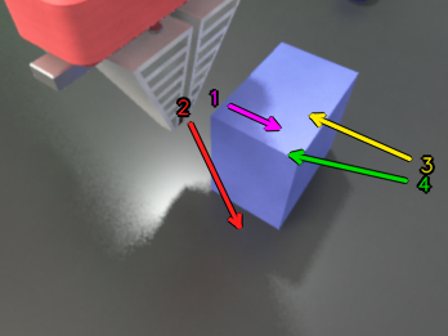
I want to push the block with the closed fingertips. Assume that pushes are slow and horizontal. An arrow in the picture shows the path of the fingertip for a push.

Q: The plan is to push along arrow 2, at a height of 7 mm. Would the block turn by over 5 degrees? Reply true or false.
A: true
